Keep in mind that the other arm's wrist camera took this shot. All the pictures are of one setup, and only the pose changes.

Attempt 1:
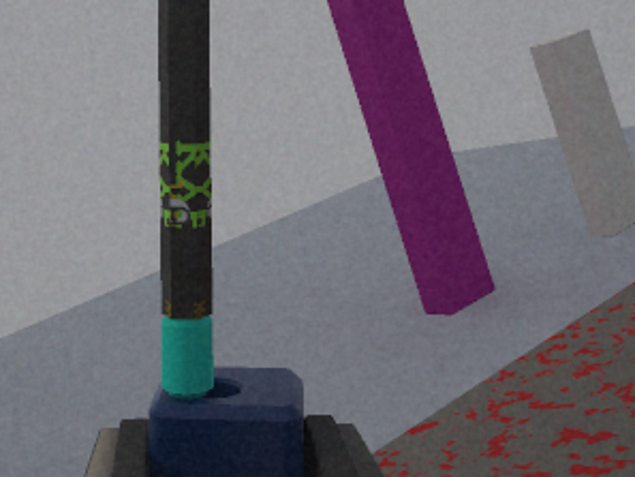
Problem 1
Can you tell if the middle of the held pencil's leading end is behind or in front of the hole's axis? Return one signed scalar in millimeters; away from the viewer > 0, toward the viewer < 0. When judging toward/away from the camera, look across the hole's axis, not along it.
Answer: -2.3
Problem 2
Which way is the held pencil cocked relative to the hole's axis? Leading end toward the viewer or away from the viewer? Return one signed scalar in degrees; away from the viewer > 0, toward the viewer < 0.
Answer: 0
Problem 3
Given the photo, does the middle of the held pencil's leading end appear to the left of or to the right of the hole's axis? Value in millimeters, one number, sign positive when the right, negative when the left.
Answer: -3.8
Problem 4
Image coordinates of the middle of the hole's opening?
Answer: (213, 387)

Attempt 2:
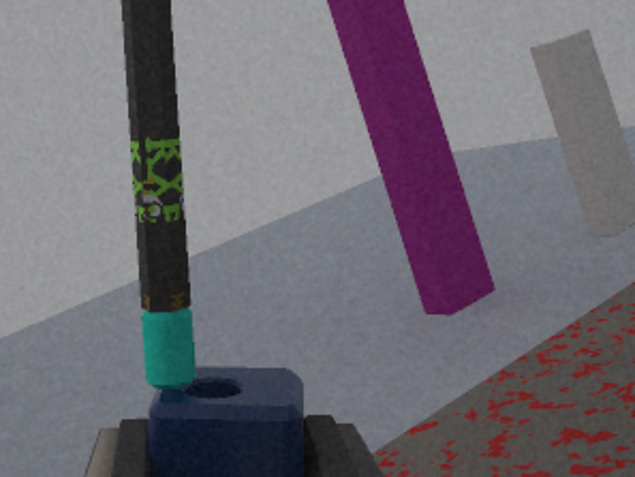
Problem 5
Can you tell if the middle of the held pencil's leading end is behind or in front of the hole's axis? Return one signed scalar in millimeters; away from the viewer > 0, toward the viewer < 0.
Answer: 1.1
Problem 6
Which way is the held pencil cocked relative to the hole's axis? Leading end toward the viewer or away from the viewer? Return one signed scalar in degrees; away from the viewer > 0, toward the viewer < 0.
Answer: -1
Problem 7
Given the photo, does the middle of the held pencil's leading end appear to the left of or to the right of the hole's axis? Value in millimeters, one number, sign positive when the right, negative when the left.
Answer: -6.4
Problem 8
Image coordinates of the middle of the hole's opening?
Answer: (213, 387)

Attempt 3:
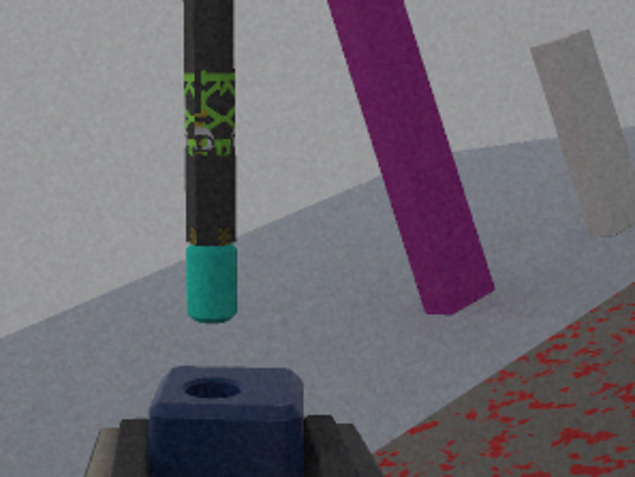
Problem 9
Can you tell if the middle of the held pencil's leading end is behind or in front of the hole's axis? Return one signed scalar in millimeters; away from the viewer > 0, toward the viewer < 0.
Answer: 0.0
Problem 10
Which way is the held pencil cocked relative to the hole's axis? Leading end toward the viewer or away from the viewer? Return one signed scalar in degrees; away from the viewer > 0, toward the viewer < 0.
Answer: 0
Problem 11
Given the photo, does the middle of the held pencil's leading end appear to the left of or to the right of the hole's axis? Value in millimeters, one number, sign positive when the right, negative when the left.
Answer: 0.0
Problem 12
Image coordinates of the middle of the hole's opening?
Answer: (213, 387)

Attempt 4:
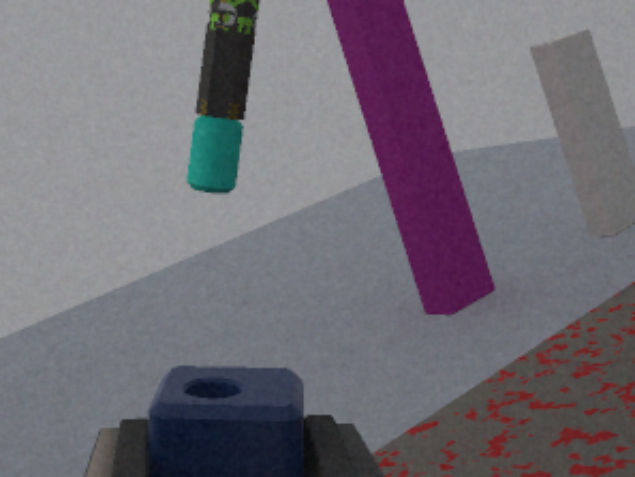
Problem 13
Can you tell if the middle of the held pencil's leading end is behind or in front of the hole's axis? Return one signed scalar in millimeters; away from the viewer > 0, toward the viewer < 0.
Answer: 4.2
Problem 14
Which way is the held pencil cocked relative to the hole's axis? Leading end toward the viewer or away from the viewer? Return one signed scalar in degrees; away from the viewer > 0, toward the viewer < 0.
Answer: 0
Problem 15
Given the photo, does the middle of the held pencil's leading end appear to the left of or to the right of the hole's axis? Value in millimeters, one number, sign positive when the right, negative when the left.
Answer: -0.1
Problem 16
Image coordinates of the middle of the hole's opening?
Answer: (213, 387)
